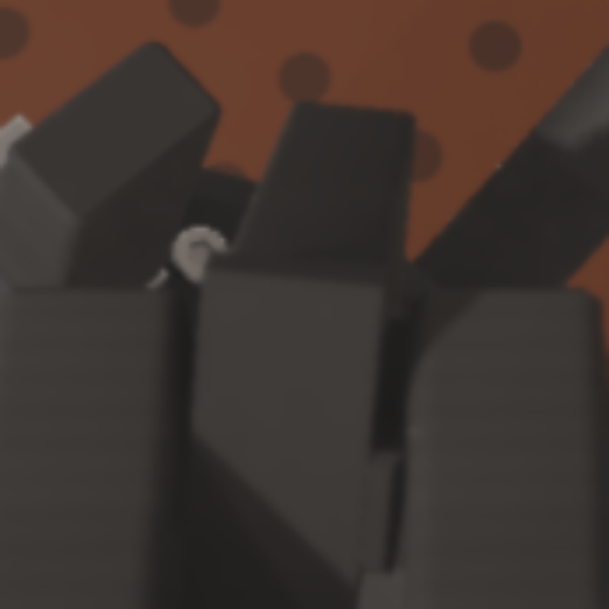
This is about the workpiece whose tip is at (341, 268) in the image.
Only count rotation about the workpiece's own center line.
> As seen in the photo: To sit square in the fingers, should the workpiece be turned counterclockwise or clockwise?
Counterclockwise

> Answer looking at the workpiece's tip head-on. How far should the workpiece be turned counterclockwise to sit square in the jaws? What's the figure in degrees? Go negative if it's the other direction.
-5
